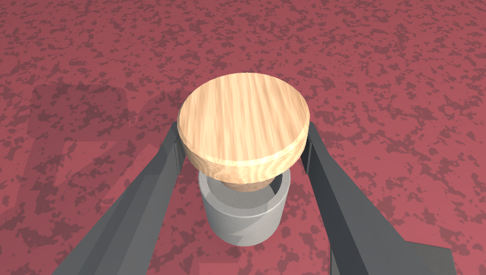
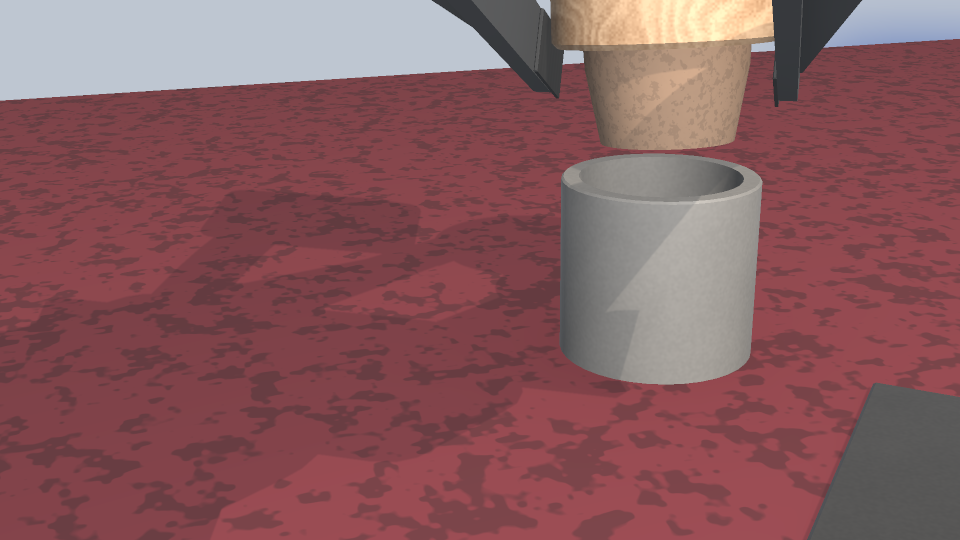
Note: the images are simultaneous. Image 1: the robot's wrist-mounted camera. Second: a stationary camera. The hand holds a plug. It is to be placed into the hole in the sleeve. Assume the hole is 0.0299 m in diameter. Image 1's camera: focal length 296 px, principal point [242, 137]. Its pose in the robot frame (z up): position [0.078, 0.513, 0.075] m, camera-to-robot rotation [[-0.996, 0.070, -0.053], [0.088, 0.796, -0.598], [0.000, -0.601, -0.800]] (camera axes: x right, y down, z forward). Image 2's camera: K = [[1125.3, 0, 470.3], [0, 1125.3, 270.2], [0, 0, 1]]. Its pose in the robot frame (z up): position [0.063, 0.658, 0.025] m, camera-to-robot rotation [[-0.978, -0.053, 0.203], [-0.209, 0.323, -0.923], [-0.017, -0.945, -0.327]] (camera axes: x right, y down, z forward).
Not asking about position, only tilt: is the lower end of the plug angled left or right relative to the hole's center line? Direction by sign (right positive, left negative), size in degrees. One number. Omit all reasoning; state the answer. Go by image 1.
3

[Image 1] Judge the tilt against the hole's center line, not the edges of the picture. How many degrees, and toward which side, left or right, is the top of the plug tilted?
3 degrees, left

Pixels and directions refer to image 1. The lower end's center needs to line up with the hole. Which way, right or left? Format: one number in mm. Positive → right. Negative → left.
-0.9

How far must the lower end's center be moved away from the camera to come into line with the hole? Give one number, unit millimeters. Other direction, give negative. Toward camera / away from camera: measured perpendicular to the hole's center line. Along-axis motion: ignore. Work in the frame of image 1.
0.0

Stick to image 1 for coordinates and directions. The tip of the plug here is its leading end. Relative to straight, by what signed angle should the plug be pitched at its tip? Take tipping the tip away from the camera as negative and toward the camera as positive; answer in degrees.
-5°

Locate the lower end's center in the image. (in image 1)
[246, 164]

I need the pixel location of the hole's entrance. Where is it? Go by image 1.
[244, 173]

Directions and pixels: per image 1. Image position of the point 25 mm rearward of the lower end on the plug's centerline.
[243, 116]

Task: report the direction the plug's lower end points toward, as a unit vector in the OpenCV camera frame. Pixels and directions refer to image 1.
[0.06, 0.67, 0.74]

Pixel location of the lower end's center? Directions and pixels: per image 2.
[666, 140]

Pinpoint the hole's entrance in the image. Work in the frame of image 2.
[660, 175]

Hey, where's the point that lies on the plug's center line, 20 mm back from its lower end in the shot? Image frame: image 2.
[666, 28]

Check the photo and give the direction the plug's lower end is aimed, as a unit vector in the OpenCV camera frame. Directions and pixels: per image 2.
[0.05, 0.97, 0.23]

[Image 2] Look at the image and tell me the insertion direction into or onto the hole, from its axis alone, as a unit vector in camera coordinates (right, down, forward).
[0.02, 0.94, 0.33]

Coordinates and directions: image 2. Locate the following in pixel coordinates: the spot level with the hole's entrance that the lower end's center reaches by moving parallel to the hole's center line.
[665, 176]

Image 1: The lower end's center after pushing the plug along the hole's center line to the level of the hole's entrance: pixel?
[246, 173]
